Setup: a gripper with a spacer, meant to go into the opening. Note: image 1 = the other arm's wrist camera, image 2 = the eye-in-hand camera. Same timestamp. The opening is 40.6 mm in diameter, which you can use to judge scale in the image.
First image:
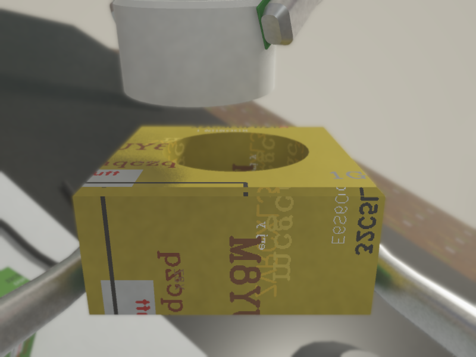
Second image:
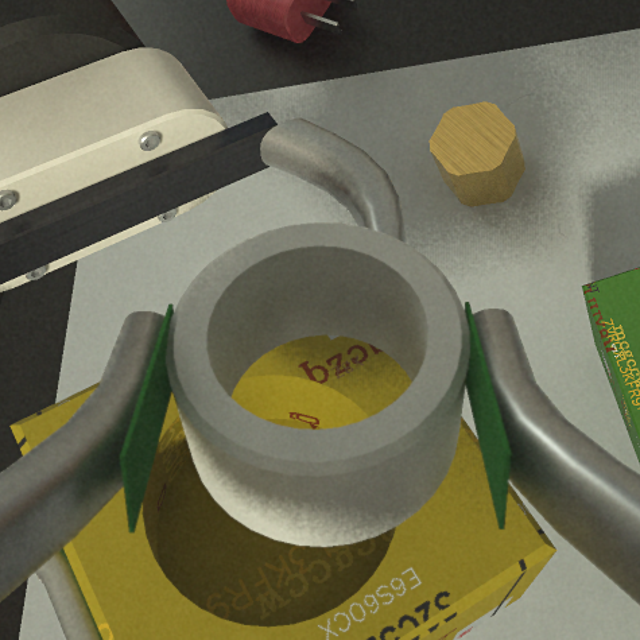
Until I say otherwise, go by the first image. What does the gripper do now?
Tilt the spacer's back end 7° away from the camera, pivoting on its leading end. Shift the spacer 9.4 mm right. Then guide it straight in.
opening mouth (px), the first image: [235, 148]
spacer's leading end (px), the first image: [200, 85]
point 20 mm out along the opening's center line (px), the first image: [235, 75]
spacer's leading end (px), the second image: [323, 415]
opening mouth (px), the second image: [271, 491]
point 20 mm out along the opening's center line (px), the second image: [268, 442]
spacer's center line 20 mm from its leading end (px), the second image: [317, 338]
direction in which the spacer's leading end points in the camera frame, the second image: [0.02, 0.65, 0.76]
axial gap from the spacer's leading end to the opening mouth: 17.6 mm
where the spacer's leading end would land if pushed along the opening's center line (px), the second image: [321, 460]
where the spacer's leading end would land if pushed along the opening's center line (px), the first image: [202, 149]
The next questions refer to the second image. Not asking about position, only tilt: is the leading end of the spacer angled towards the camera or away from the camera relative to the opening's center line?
towards
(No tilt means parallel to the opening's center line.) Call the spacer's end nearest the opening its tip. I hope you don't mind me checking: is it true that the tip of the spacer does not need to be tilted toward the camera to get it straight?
Yes
